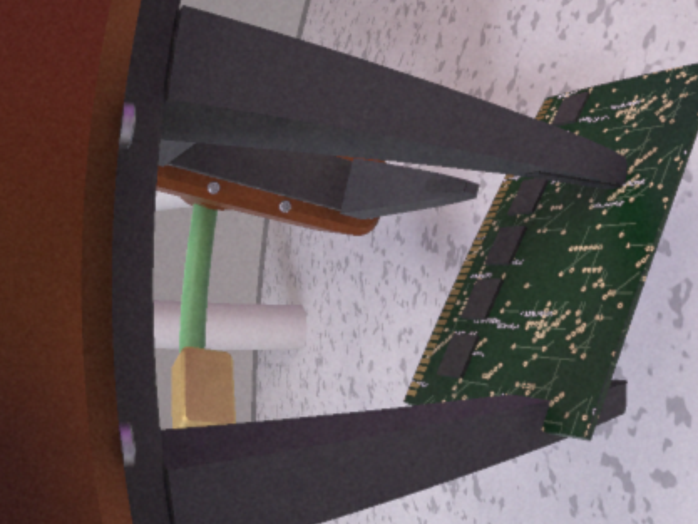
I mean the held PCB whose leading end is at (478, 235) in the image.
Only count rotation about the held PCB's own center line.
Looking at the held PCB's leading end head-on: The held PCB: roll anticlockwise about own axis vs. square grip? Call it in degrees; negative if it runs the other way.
30
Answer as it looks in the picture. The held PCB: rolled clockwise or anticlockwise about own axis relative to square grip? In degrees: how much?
30° clockwise
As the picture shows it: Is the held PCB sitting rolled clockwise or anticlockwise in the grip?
clockwise
